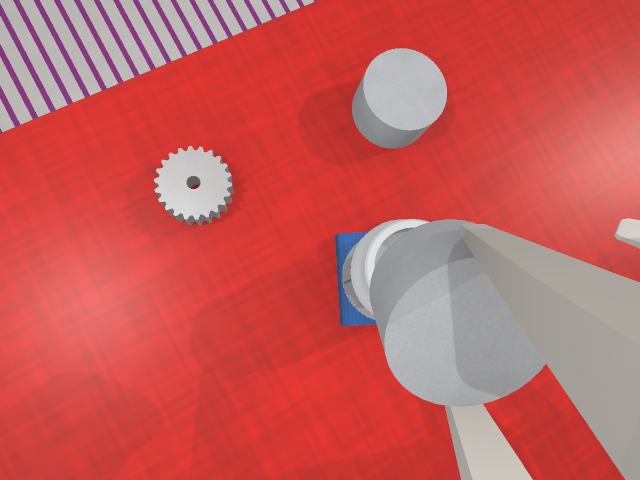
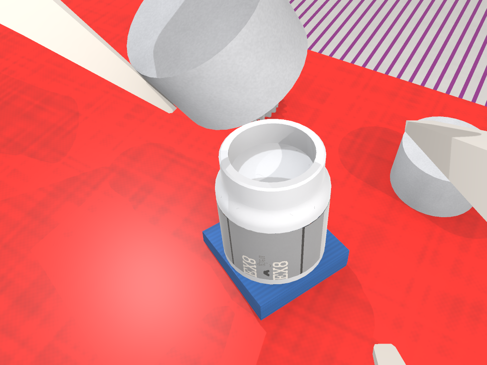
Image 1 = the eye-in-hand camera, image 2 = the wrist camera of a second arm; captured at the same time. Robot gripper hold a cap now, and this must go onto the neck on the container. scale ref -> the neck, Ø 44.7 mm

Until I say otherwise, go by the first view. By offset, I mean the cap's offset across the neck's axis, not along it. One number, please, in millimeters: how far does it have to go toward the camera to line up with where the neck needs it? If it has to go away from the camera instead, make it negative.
-5 mm
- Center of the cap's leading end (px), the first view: [441, 287]

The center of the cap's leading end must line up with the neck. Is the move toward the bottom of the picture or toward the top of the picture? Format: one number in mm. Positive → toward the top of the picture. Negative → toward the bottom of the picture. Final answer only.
9

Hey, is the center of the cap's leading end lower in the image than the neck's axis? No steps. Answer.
Yes
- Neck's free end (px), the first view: [415, 268]

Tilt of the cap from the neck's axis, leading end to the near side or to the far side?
Far side

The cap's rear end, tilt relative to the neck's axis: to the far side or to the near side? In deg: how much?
8° to the near side
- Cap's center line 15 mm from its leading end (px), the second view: [218, 39]
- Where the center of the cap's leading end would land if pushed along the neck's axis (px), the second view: [247, 156]
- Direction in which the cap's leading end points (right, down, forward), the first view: [-0.03, -0.38, 0.92]
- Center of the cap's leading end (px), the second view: [241, 67]
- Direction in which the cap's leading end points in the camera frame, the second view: [0.49, 0.41, 0.77]
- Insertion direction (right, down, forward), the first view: [-0.05, 0.13, 0.99]
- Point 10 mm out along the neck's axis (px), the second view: [271, 132]
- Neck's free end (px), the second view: [271, 150]
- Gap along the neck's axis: 42 mm

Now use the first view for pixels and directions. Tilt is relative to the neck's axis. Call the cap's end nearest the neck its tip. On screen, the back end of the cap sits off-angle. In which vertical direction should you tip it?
Up
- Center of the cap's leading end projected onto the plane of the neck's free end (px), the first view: [409, 291]

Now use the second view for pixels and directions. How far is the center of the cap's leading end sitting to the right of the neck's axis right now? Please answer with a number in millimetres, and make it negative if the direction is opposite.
-10
